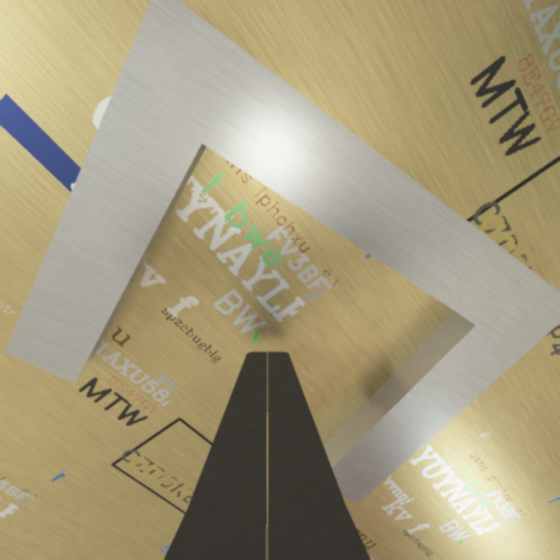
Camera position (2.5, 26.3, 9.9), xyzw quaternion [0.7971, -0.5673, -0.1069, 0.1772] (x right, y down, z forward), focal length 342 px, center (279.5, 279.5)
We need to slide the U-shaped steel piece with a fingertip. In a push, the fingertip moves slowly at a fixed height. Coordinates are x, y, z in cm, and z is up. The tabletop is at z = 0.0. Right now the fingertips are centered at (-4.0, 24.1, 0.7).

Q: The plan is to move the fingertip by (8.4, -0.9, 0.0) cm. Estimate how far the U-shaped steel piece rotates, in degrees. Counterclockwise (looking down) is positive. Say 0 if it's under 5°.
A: 0

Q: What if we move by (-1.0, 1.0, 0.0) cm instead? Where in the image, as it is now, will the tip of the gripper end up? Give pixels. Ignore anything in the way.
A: (230, 374)

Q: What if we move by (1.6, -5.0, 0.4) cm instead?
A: (428, 364)

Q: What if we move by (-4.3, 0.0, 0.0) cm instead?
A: (230, 447)
